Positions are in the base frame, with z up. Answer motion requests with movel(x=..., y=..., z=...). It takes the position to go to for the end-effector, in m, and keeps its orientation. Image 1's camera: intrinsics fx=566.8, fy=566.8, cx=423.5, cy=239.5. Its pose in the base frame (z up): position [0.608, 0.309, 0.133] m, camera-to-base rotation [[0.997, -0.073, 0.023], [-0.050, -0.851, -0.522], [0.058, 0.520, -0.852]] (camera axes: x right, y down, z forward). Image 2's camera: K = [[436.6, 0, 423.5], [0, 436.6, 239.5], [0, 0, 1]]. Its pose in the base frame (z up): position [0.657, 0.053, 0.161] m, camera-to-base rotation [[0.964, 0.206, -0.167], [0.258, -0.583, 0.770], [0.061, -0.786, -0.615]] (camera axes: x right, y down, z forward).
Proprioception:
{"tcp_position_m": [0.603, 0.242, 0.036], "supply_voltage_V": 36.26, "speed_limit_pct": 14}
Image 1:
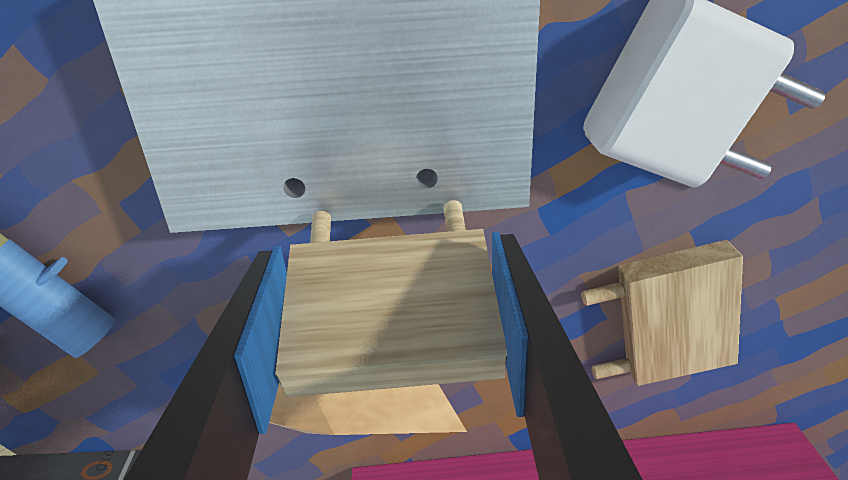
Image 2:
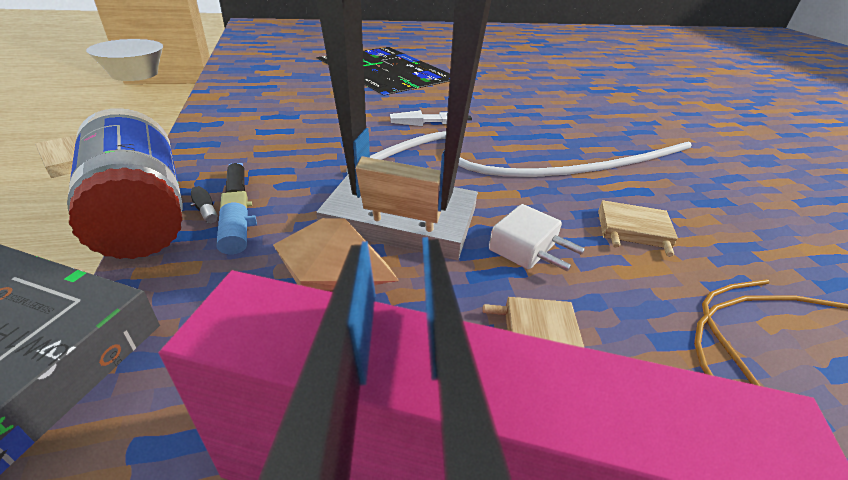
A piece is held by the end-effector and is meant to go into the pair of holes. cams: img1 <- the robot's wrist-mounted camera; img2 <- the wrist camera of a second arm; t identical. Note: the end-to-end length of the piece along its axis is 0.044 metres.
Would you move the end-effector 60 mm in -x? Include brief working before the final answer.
Now at [0.603, 0.242, 0.036]
Move by [-0.060, 0.000, 0.000]
x: 0.603 - 0.060 = 0.543
y: 0.242 + 0.000 = 0.242
z: 0.036 + 0.000 = 0.036
Final answer: movel(x=0.543, y=0.242, z=0.036)
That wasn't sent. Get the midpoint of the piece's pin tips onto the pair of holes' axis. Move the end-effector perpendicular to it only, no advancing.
movel(x=0.597, y=0.248, z=0.036)
